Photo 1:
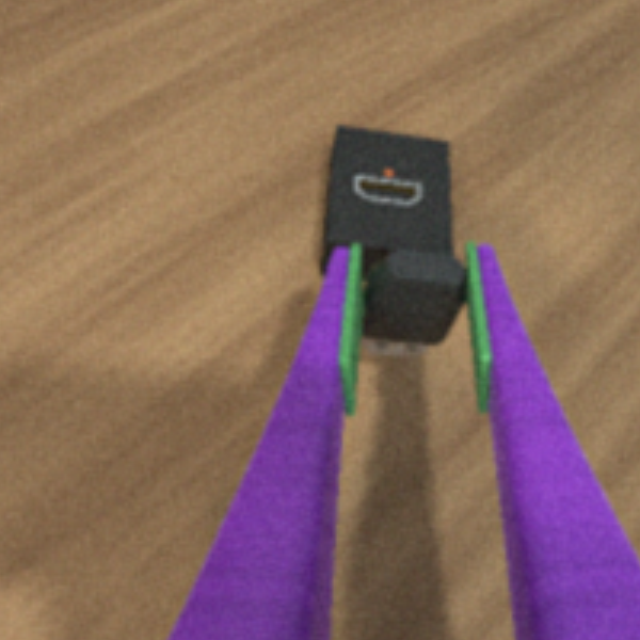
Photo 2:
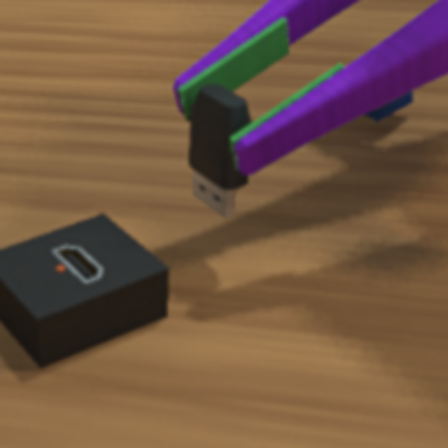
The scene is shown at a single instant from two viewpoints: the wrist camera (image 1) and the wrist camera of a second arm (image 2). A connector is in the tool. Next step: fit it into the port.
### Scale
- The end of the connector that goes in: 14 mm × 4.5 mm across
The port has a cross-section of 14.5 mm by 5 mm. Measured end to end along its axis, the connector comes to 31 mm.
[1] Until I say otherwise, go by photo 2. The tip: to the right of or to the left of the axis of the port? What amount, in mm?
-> 33.5 mm right
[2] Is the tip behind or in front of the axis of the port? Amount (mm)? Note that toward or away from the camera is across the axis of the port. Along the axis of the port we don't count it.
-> 25.4 mm behind
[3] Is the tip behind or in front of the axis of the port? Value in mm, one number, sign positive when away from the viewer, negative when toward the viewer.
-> 25.4
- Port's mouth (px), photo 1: [388, 190]
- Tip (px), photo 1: [392, 346]
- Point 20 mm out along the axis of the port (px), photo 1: [405, 135]
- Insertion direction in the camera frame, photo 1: [-0.25, 0.54, 0.80]
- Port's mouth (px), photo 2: [79, 262]
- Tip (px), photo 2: [215, 204]
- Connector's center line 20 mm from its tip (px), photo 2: [220, 135]
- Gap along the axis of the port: 1.3 mm
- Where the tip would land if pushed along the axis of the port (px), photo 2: [215, 208]
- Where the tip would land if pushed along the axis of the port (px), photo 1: [391, 348]
